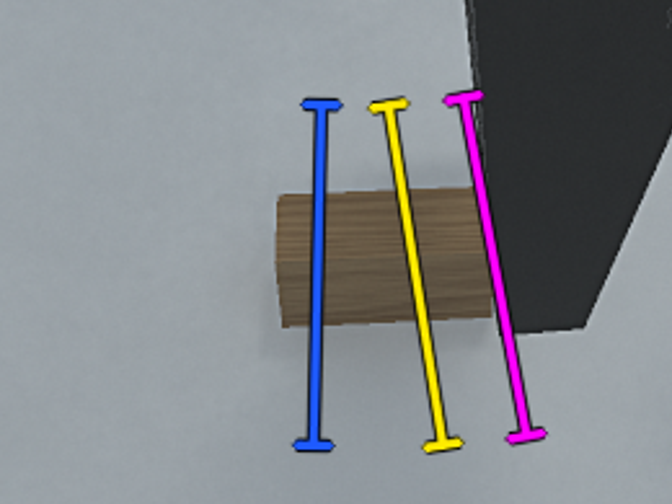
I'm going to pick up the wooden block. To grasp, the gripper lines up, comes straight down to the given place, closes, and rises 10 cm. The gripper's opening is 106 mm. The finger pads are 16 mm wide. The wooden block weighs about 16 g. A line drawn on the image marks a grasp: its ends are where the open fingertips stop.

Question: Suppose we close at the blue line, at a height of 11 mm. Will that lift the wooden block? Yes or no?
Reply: Yes
